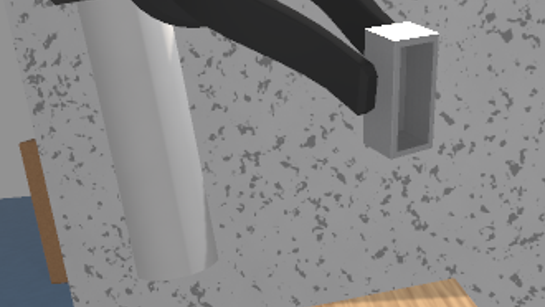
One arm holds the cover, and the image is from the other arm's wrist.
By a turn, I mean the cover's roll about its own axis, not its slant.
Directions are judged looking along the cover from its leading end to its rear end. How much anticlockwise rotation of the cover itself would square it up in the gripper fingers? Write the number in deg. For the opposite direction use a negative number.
4
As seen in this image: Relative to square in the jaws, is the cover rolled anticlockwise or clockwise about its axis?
clockwise
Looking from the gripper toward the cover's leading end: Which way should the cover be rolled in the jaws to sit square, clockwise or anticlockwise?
clockwise
